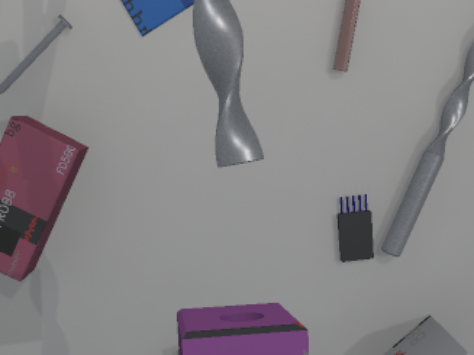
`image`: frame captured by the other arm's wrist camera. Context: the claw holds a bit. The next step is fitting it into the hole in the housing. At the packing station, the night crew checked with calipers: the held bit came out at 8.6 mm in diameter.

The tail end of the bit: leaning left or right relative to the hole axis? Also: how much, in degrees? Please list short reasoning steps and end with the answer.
Leading end at (240, 163)
20 mm back along its center line: (221, 49)
If it were straight, that would be at (236, 47)
The difference has a component of 15.4 px left
At about 5.68 px/mm, that's 15.4 / 5.68 = 2.7 mm
Its tail end leans asin(2.7 / 20) = 8° that way, so its leading end points right
Final answer: left, 8°
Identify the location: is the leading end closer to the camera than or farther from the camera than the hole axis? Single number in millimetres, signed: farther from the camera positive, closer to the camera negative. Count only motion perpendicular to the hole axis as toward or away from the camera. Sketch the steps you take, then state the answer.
Leading end at (240, 163), hole at (241, 316)
Gap along the axis ≈ 29.7 mm
Pushed straight in, it lands at (246, 323)
Its miss has a component of 6.8 px closer to the camera
Scale that way ≈ 1.14 px/mm
Offset = 6.8 / 1.14 = 6.0 mm
Final answer: -6.0
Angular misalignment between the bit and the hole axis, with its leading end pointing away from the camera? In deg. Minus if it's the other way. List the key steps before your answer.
Leading end at (240, 163)
20 mm back along its center line: (221, 49)
If it were straight, that would be at (236, 47)
The difference has a component of 0.7 px farther from the camera
At about 1.3 px/mm, that's 0.7 / 1.3 = 0.5 mm
Its tail end leans asin(0.5 / 20) = 1° that way, so its leading end points closer to the camera
Final answer: -1
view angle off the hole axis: 78°
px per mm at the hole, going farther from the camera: 1.1
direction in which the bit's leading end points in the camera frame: [0.17, 0.98, 0.13]
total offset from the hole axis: 6.1 mm
